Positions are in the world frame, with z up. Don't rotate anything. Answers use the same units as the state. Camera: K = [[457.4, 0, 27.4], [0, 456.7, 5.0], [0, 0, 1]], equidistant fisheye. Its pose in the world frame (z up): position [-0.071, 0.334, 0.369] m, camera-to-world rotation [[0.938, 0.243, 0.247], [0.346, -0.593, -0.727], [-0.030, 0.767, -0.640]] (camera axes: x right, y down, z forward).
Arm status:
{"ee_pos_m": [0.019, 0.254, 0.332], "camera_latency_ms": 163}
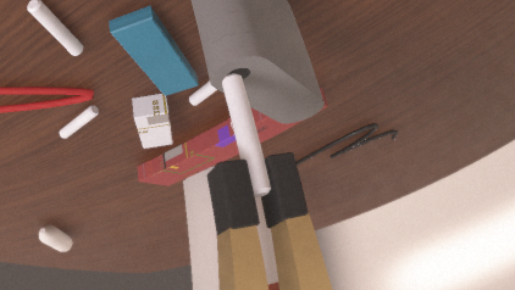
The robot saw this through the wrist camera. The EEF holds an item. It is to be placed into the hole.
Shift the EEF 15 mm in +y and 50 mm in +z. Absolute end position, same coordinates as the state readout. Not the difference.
[0.019, 0.269, 0.382]
